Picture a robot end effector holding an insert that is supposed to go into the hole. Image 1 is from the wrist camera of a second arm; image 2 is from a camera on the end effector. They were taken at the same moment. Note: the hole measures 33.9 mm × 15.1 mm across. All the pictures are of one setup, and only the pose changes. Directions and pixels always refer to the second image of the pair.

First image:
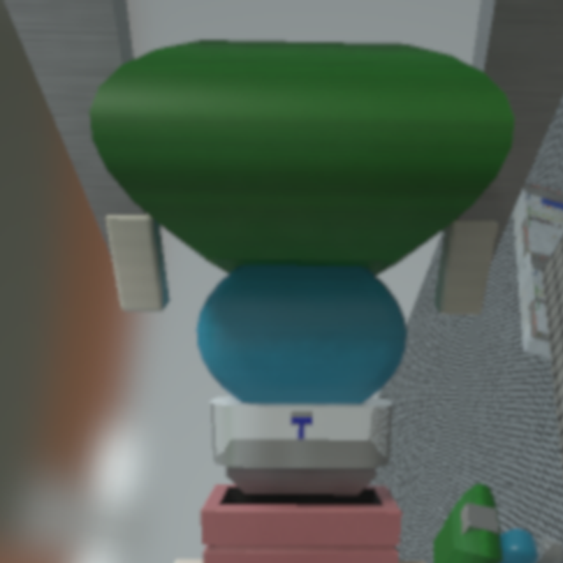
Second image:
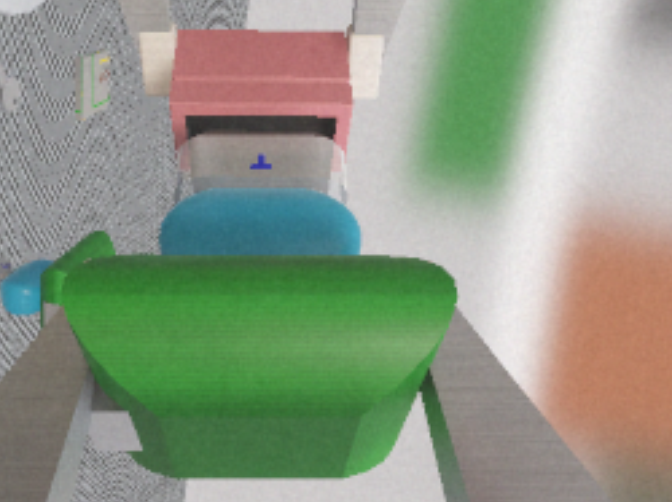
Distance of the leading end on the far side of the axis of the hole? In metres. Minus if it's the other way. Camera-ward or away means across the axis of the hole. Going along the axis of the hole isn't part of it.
0.000

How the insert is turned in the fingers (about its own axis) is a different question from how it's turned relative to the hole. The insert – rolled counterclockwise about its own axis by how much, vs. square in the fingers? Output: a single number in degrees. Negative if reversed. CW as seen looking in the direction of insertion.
0.0

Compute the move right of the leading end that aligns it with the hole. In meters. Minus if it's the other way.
0.000

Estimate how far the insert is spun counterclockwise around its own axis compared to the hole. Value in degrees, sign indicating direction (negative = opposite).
0.0
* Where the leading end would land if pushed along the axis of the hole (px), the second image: (261, 140)
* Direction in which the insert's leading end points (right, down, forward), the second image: [-0.01, -0.81, 0.59]
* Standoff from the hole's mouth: 0.002 m

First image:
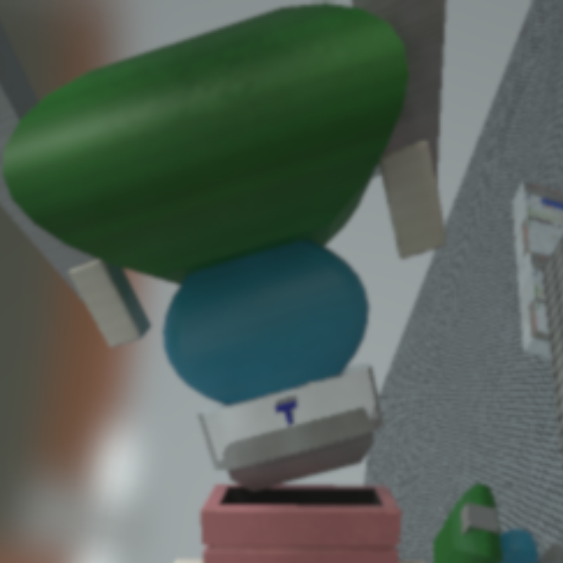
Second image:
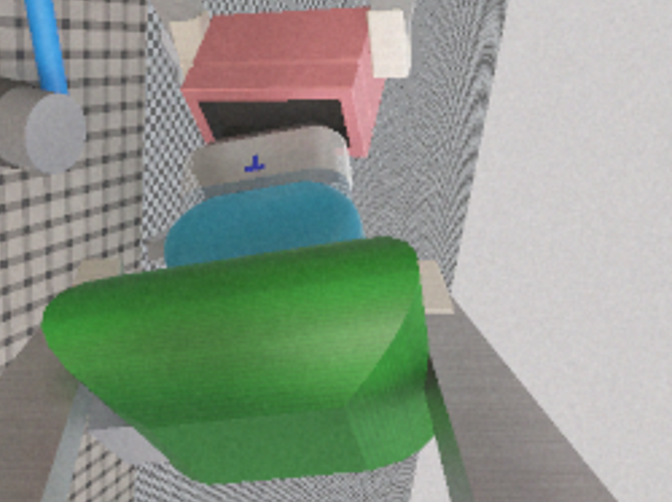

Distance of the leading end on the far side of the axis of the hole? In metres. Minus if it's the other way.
0.002

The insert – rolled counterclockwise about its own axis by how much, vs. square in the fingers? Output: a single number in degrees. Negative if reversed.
15.0

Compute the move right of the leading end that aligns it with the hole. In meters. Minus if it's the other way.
0.000

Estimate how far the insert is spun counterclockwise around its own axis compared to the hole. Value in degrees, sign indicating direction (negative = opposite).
-0.2
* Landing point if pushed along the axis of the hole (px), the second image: (271, 130)
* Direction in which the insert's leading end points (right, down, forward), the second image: [-0.01, -0.81, 0.59]
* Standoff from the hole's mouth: 0.005 m

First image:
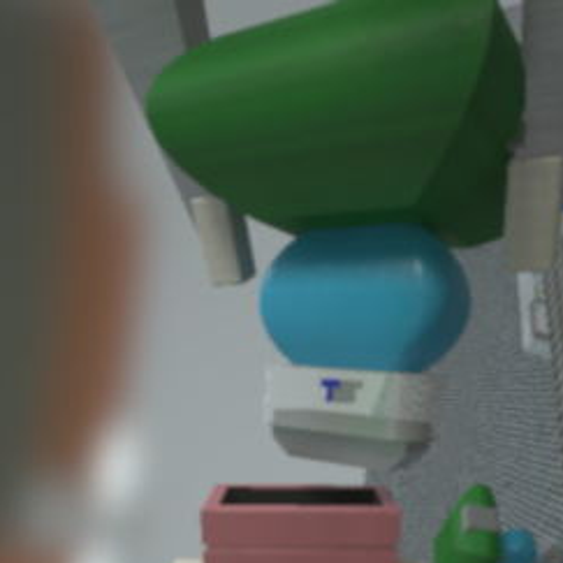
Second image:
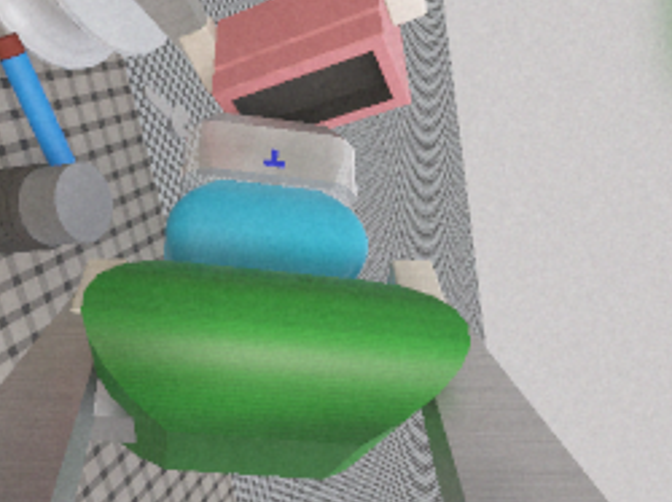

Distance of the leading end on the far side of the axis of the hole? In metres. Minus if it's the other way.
0.002

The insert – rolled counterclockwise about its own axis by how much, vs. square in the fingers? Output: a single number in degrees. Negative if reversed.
-7.4

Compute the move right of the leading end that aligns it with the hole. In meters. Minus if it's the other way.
0.009

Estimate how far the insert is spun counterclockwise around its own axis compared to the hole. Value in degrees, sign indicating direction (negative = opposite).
-33.6
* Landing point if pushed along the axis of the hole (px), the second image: (270, 107)
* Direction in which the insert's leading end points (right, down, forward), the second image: [0.04, -0.88, 0.48]
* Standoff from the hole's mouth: 0.008 m

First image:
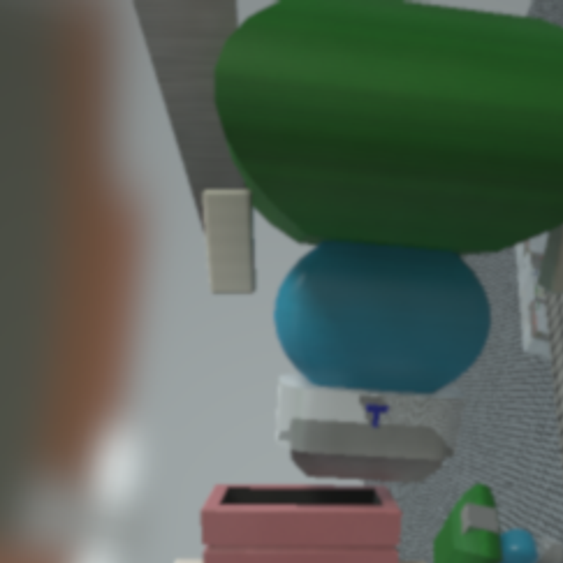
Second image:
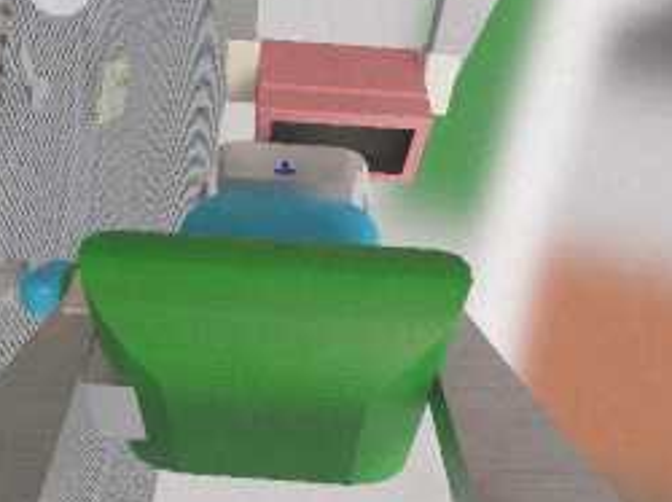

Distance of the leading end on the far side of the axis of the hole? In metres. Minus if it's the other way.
-0.003

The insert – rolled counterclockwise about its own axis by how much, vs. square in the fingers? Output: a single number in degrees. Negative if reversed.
-0.2

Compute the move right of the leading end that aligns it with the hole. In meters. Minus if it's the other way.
0.012

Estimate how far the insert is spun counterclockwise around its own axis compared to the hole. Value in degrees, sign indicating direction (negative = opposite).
3.1
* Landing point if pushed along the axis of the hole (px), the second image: (287, 143)
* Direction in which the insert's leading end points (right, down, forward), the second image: [0.06, -0.74, 0.67]
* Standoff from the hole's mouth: 0.005 m

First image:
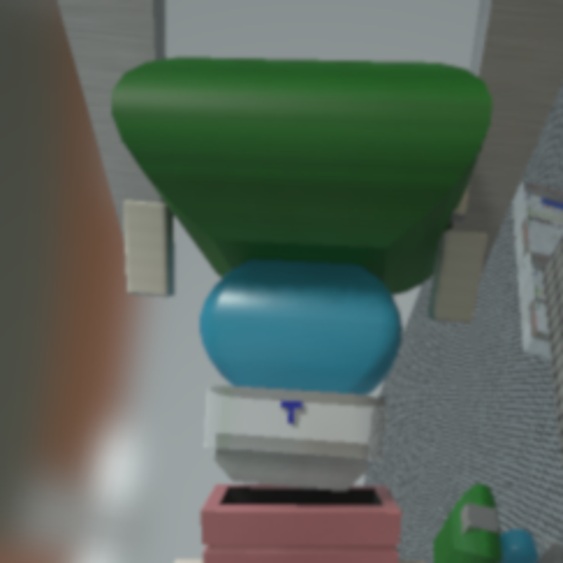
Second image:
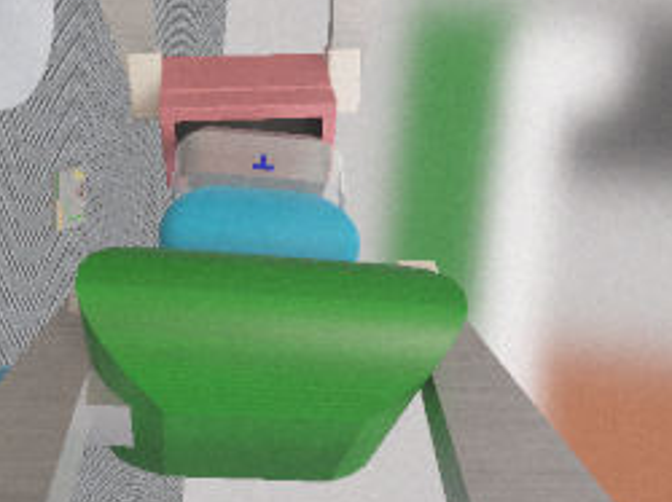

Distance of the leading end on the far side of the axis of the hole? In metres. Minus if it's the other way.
-0.002

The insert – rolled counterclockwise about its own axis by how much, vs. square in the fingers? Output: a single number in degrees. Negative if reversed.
-6.4

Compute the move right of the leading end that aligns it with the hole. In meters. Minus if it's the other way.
-0.002

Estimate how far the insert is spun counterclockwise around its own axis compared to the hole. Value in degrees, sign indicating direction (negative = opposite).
-6.4
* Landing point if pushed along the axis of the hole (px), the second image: (258, 139)
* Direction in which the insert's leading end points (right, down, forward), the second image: [-0.01, -0.81, 0.59]
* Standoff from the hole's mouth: 0.003 m
